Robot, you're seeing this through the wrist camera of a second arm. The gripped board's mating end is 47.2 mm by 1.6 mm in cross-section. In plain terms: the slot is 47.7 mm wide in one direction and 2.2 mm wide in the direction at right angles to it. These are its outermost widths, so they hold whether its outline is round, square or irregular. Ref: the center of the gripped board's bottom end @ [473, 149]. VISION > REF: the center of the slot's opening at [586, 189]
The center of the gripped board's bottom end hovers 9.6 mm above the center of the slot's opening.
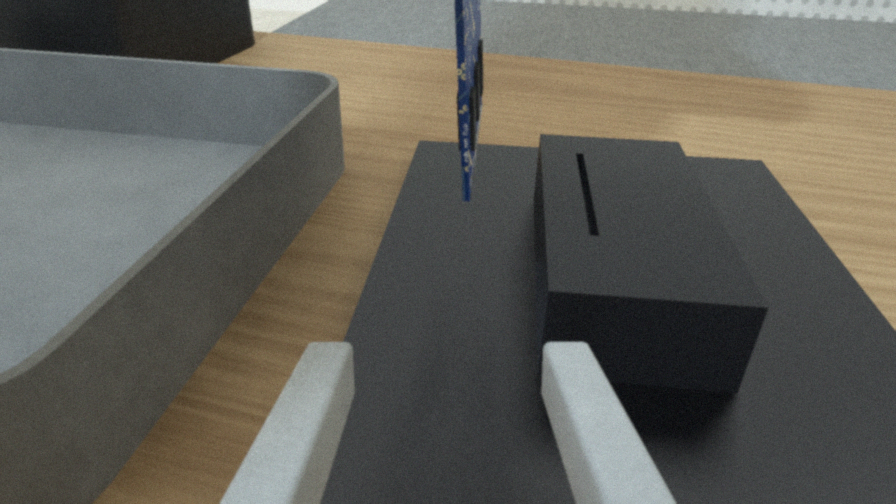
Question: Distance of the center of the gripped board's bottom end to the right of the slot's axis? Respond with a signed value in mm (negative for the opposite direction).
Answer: -29.7

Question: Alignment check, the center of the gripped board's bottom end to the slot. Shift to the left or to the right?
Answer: right

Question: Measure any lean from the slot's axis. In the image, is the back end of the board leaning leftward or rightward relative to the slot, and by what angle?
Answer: Leftward, 3°

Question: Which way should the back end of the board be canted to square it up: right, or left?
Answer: It should be canted right.

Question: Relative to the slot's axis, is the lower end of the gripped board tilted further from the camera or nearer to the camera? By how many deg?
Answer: 7° further

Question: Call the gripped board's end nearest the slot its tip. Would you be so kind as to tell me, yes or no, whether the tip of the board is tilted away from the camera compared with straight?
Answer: Yes

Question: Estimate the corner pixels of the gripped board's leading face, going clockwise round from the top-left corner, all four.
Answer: [476, 108], [482, 108], [469, 201], [462, 200]

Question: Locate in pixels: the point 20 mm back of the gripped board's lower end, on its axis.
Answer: [471, 74]

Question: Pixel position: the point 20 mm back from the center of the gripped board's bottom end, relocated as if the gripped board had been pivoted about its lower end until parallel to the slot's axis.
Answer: [477, 71]

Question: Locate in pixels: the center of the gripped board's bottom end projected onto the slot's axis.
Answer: [591, 155]

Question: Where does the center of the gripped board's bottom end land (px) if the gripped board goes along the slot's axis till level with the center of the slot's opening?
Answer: [472, 183]

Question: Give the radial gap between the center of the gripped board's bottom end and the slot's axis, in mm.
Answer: 29.8
